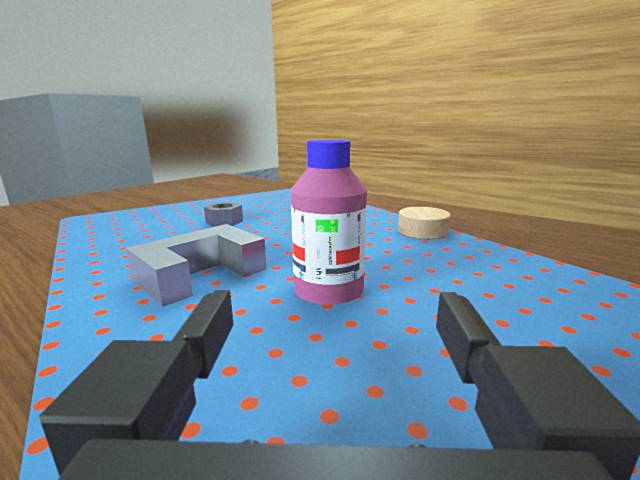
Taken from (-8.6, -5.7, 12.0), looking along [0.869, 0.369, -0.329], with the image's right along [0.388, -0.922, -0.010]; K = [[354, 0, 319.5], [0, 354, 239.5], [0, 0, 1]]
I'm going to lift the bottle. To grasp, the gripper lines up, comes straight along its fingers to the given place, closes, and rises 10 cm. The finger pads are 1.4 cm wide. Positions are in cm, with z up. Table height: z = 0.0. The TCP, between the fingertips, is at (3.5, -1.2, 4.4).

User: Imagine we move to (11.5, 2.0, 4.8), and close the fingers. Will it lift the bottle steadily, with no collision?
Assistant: No

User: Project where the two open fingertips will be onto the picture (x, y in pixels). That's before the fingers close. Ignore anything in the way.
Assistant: (266, 234) and (399, 235)

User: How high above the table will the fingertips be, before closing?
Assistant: 4.8 cm

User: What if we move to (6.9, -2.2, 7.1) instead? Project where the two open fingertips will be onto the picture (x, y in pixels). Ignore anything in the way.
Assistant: (288, 226) and (472, 226)

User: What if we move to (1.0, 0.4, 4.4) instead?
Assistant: (157, 330) and (385, 333)

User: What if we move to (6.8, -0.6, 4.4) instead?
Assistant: (262, 274) and (432, 275)

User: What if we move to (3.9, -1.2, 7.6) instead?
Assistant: (231, 232) and (446, 232)
